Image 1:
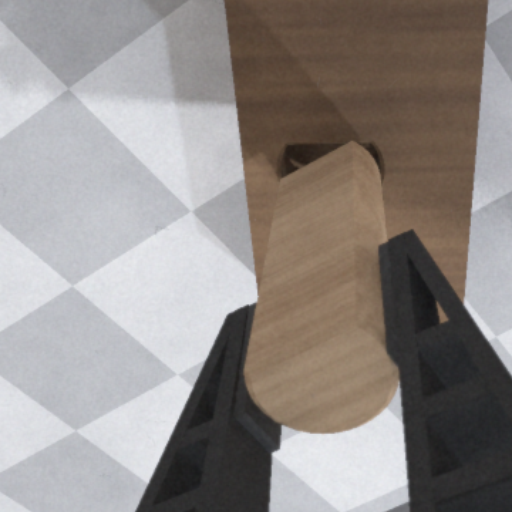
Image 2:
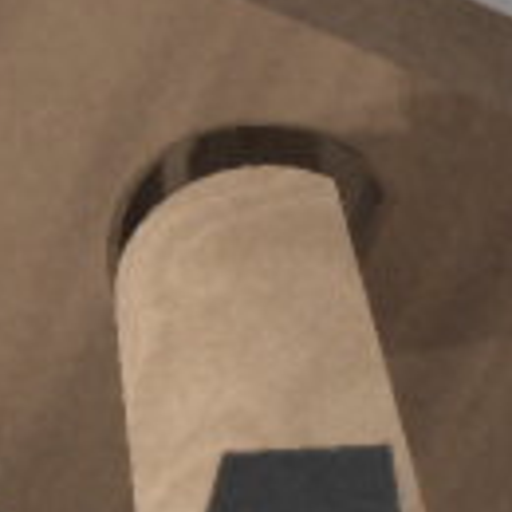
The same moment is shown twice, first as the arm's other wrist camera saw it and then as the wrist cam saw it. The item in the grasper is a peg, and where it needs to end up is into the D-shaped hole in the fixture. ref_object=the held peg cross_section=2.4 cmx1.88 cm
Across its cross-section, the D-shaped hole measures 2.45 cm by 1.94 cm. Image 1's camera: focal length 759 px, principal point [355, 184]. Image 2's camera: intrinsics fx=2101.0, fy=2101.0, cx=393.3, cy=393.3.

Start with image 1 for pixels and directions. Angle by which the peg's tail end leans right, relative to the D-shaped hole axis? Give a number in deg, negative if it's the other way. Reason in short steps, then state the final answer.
Tip at [330, 181]
50 mm back along its center line: [325, 295]
If it were straight, that would be at [329, 327]
The difference has a component of 4.3 px left
At about 5.51 px/mm, that's 4.3 / 5.51 = 0.8 mm
Its tail end leans asin(0.8 / 50) = 1° that way, so its tip points right
So: -1
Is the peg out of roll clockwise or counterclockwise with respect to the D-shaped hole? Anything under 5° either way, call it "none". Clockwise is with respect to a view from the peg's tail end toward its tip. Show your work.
Across its tip, its midline runs from [292, 201] to [369, 160]
Matched to the D-shaped hole, that would run from [285, 182] to [375, 180]
So it's rolled about 28° counterclockwise
So: counterclockwise
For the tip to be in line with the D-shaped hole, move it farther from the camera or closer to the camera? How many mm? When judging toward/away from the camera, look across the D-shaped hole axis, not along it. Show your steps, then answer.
Image 1: tip at [330, 181], D-shaped hole at [330, 171]
Image 2: tip at [258, 284], D-shaped hole at [261, 260]
Let g be the gap along the axis, d the offset away from image 1's camera, and s the offset to the right in image 1
s ≈ 0.0 mm
In image 1 it looks 2.4 mm out along the axis: 0.53 g + 0.85 d = 2.4
In image 2 it looks 2.0 mm out along the axis: 0.49 g - 0.35 d + 0.8 s = 2.0
Solving: g = 4.2 mm, d = 0.2 mm
So: 0.2 mm closer
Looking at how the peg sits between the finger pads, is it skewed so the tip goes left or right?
left
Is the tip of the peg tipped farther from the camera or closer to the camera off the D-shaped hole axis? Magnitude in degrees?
8° farther
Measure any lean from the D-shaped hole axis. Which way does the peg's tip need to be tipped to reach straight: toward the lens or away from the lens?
Toward the lens, by 8°.
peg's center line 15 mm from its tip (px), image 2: [278, 387]
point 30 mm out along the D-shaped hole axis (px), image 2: [250, 459]
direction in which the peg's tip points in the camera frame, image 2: [-0.16, -0.58, 0.80]
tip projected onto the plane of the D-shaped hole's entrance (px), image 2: [259, 259]
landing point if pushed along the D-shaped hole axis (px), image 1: [330, 171]
